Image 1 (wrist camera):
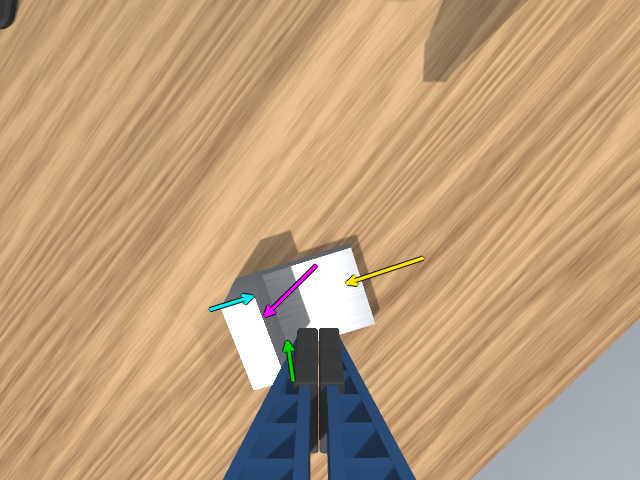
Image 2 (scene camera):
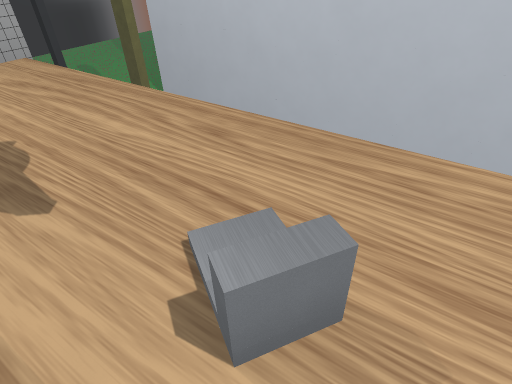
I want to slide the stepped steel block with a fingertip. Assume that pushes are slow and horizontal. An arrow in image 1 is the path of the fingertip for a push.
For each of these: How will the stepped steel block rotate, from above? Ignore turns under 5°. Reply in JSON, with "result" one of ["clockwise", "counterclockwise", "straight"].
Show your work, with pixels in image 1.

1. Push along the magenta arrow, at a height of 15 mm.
Center of mass: (283, 314)
Path: (315, 266) to (265, 315)
Looking along the push, its line passes 7 mm right of the center of mass.
Pushing on the right turns it counterclockwise.
Answer: {"result": "counterclockwise"}
